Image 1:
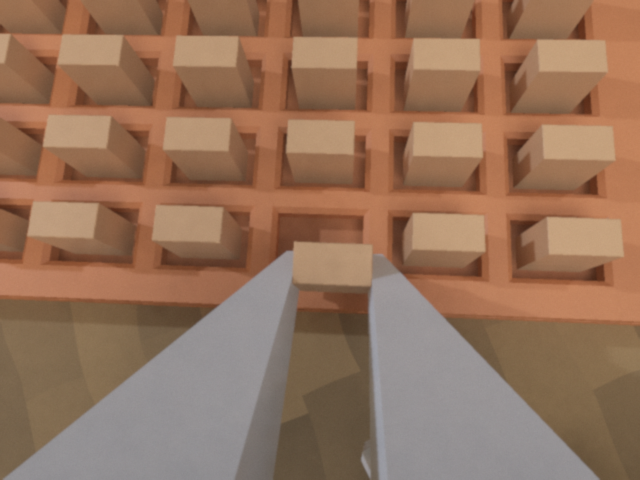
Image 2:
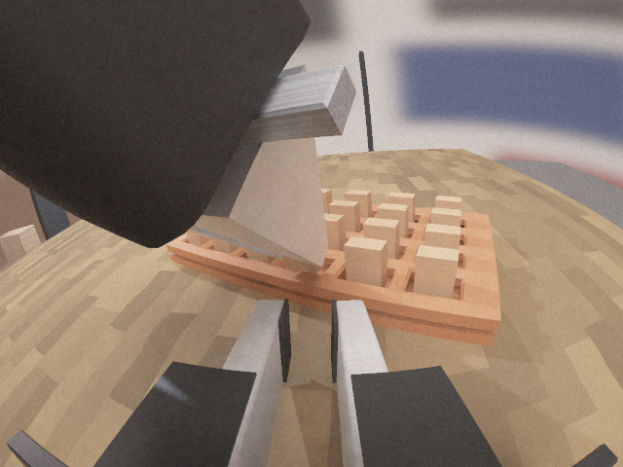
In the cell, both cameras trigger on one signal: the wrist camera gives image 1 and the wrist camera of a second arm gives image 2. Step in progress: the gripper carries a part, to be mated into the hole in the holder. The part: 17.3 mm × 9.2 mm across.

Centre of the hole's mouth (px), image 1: (319, 240)
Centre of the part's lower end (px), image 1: (334, 274)
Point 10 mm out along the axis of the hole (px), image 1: (317, 232)
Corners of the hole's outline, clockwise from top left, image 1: (277, 211), (364, 214), (362, 271), (273, 268)
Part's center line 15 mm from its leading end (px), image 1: (333, 268)
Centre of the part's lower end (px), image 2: (305, 266)
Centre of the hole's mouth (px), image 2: (308, 260)
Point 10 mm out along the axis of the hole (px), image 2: (305, 243)
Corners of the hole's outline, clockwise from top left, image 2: (280, 264), (297, 250), (335, 256), (321, 273)
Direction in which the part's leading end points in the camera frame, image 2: [0.14, 0.89, 0.44]
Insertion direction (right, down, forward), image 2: [0.12, 0.91, 0.41]
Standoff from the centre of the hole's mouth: 4 mm
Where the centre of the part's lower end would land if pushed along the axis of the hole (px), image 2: (306, 272)
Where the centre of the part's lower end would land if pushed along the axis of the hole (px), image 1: (335, 276)
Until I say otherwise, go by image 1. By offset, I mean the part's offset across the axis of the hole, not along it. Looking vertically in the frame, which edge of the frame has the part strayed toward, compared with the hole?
The bottom edge
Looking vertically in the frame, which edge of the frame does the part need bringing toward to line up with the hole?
The top edge
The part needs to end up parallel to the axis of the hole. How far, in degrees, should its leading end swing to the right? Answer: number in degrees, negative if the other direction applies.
-0.1
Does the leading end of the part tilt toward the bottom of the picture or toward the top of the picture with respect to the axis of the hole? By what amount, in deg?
Up, 2.7 degrees
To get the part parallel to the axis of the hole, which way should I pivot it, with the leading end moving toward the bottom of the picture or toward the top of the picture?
Down
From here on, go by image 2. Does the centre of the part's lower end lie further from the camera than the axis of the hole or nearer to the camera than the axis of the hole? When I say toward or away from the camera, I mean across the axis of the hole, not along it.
Nearer
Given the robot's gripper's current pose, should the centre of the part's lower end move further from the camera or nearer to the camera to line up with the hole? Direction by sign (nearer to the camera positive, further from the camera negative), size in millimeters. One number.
-11
